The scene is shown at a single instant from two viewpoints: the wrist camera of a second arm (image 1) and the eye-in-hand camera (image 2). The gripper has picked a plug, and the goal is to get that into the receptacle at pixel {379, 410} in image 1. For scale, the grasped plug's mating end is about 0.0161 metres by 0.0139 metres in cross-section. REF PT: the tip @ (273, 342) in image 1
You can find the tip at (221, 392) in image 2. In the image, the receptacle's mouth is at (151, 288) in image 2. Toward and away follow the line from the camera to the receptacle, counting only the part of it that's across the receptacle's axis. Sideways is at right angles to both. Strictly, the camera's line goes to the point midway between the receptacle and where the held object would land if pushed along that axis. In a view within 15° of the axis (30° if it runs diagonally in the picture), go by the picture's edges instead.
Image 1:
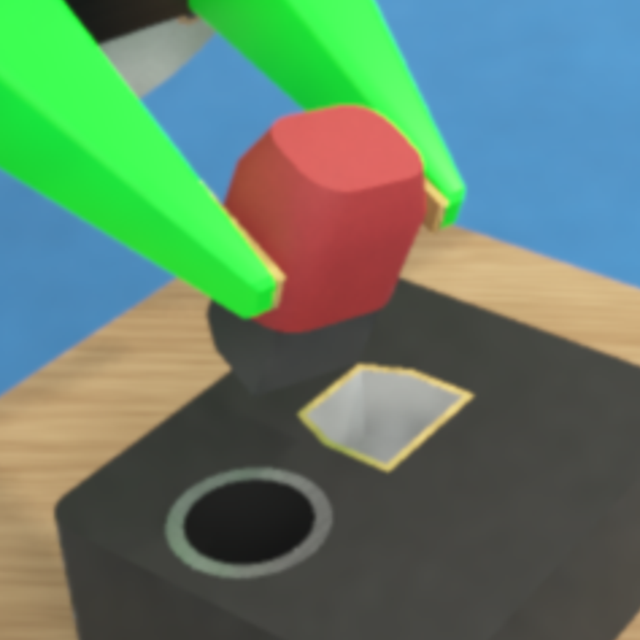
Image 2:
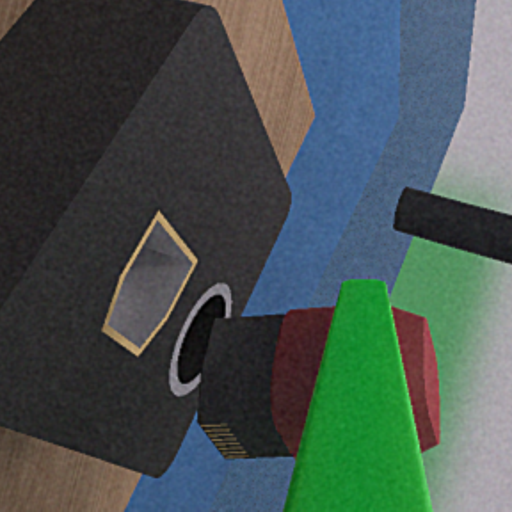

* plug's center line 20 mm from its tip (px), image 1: (320, 219)
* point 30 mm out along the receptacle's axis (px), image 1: (369, 208)
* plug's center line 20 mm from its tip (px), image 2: (355, 384)
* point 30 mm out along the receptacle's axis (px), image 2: (342, 357)
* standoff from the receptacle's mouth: 0.0130 m
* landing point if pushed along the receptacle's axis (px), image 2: (144, 362)
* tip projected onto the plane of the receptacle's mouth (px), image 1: (281, 426)
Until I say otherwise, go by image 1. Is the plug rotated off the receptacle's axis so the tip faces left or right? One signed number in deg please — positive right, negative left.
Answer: -20
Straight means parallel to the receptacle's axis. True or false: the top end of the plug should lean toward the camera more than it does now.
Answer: False
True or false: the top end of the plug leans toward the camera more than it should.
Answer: True
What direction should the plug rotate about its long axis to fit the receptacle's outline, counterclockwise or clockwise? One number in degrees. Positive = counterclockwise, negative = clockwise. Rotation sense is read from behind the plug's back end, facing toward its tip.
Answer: 14
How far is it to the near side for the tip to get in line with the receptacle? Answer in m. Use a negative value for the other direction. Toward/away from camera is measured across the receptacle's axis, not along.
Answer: -0.0018
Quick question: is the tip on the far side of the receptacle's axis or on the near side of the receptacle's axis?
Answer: near side
